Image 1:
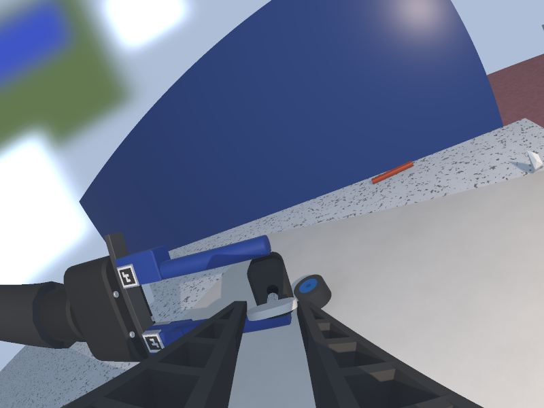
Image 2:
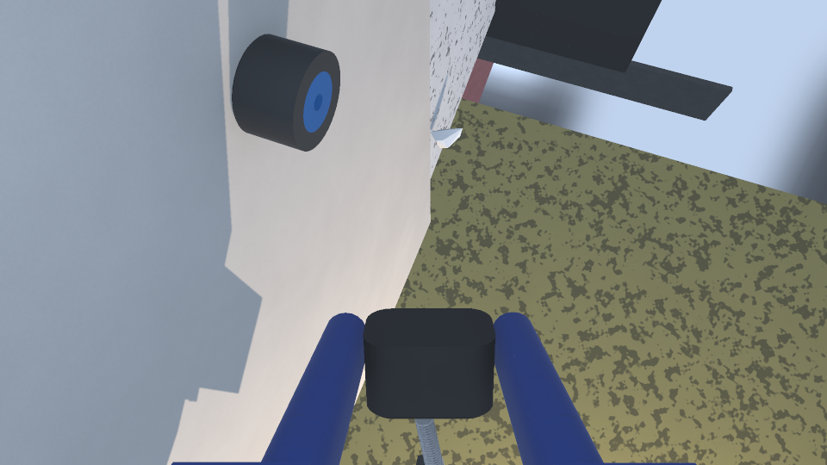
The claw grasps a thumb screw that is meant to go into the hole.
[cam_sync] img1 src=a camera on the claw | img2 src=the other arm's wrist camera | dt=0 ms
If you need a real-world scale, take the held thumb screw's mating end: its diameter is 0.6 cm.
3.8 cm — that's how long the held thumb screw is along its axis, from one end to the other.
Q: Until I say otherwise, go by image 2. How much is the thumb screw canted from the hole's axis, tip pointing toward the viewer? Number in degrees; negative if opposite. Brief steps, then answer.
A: Tip at (424, 418)
10 mm back along its center line: (429, 444)
If it were straight, that would be at (424, 445)
The difference has a component of 0.7 px away from the viewer
At about 2.18 px/mm, that's 0.7 / 2.18 = 0.3 mm
Its back end leans asin(0.3 / 10) = 2° that way, so its tip points toward the viewer
Final answer: +2
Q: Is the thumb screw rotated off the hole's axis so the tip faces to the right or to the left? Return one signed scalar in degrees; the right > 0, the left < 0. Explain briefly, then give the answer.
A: Tip at (424, 418)
10 mm back along its center line: (429, 444)
If it were straight, that would be at (424, 445)
The difference has a component of 5.3 px to the right
At about 3.16 px/mm, that's 5.3 / 3.16 = 1.7 mm
Its back end leans asin(1.7 / 10) = 10° that way, so its tip points to the left
Final answer: -10
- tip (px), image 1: (272, 297)
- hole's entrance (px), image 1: (272, 290)
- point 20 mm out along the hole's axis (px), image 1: (272, 302)
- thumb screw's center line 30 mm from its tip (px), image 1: (271, 308)
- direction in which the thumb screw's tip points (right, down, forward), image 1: [0.02, 0.17, 0.99]
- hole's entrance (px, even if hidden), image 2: (429, 398)
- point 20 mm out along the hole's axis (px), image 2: (430, 451)
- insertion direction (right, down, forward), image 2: [-0.02, -0.94, -0.33]
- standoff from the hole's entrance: 7.3 mm
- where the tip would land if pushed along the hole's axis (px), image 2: (423, 398)
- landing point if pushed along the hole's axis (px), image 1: (272, 293)
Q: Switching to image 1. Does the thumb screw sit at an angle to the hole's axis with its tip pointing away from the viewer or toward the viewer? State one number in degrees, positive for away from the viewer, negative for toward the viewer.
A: +10
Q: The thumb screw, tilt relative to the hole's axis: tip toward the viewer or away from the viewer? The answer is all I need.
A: away
